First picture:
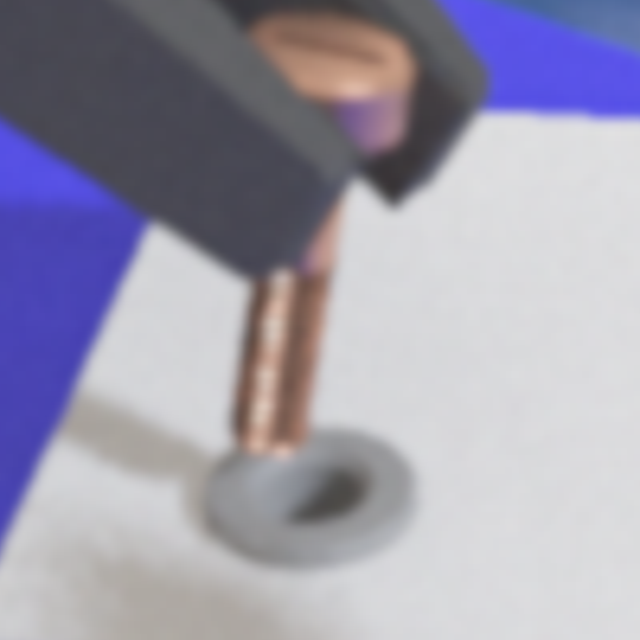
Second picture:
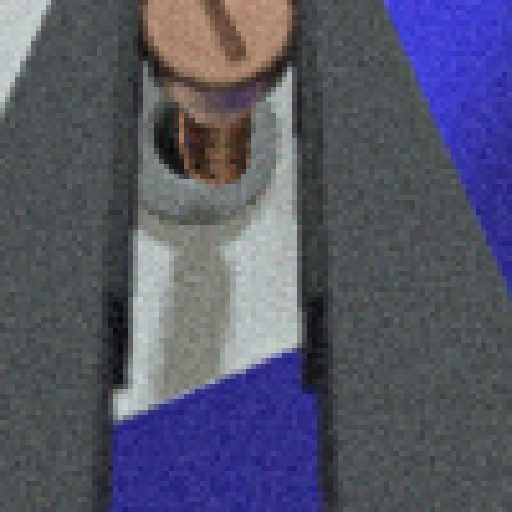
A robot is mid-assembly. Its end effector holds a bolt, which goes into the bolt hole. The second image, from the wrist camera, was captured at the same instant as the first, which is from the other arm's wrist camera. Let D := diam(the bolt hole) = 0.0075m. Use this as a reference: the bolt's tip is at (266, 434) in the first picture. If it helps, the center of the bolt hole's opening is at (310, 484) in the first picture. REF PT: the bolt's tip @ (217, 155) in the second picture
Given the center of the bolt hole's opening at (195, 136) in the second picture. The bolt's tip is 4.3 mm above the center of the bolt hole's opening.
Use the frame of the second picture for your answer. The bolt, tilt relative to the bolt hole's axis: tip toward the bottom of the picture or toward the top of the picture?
Down
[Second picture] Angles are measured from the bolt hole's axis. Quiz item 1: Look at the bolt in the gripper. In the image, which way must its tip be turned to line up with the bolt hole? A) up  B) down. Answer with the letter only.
A
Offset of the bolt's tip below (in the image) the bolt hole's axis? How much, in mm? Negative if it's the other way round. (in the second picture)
3
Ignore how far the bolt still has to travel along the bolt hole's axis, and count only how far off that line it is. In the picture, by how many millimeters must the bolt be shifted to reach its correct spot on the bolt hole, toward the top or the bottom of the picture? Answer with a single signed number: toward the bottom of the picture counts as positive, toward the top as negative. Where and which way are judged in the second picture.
-3 mm
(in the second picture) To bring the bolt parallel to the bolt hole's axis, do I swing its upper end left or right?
Right
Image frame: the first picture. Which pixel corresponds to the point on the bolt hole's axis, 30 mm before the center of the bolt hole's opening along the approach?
(283, 117)
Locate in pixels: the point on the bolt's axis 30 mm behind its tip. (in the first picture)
(327, 49)
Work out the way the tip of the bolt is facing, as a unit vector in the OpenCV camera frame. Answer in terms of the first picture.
[-0.19, 0.84, 0.51]
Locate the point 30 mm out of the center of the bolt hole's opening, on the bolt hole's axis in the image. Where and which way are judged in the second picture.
(257, 49)
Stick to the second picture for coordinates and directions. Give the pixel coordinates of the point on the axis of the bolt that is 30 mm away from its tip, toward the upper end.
(218, 16)
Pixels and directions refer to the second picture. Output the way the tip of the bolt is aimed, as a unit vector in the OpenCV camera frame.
[-0.02, 0.38, 0.92]
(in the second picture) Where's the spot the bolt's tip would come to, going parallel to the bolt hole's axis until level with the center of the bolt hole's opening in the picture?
(209, 165)
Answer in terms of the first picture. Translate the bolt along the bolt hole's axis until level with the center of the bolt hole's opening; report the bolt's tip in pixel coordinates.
(270, 482)
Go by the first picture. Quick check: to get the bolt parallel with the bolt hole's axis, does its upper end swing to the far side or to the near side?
Near side
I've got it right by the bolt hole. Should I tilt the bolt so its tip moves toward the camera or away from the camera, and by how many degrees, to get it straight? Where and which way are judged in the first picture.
Tip away from the camera, 2.7°
